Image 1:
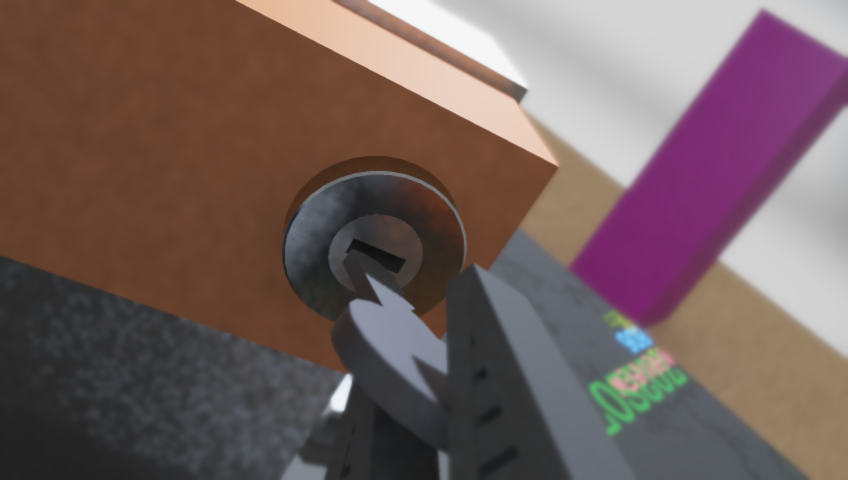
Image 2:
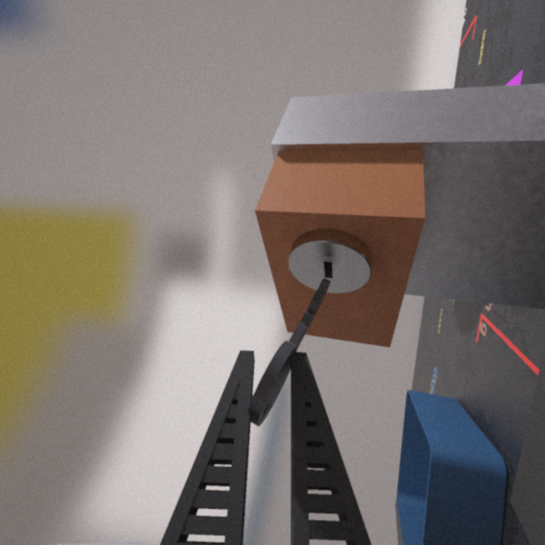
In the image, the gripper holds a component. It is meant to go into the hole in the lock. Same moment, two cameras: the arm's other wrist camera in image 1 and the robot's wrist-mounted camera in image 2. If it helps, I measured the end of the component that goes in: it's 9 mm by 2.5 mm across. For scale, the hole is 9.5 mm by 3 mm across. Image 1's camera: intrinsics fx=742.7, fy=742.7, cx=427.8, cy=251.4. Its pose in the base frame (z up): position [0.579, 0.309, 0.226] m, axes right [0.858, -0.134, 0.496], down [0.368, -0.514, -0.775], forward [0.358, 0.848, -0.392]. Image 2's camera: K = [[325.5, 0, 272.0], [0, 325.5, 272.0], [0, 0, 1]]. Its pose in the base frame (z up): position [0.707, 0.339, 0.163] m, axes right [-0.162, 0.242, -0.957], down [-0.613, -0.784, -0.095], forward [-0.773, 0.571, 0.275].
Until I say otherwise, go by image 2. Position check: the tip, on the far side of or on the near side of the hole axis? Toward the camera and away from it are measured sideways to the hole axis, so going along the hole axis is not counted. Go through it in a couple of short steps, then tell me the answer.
Image 2: tip at (327, 281), hole at (328, 270)
Image 1: tip at (367, 264), hole at (376, 256)
Let g be the gap along the axis, d the offset away from image 2's camera, and s the offset to the right in image 2
s ≈ 0.3 mm
In image 2 it looks 4.0 mm out along the axis: 0.79 g + 0.61 d = 4.0
In image 1 it looks 1.1 mm out along the axis: 0.52 g - 0.58 d + 0.63 s = 1.1
Solving: g = 3.7 mm, d = 1.8 mm
So: far side
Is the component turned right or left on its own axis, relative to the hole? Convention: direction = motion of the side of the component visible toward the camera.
right
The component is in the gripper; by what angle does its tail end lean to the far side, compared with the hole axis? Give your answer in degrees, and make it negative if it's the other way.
+2
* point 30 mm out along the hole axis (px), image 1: (393, 381)
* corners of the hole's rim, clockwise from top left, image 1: (353, 237), (406, 259), (397, 273), (345, 252)
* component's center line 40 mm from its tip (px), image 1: (438, 387)
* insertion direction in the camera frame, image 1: [-0.13, -0.51, 0.85]
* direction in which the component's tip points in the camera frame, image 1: [-0.26, -0.30, 0.92]
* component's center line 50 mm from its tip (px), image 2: (255, 415)
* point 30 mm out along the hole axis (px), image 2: (313, 347)
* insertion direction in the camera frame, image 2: [0.24, -0.78, 0.57]
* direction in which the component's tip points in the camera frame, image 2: [0.48, -0.73, 0.49]
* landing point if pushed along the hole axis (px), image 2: (328, 273)
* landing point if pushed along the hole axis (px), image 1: (365, 252)
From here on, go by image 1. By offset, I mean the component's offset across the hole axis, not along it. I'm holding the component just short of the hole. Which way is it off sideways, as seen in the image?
Left.
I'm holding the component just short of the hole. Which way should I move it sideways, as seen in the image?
Right.
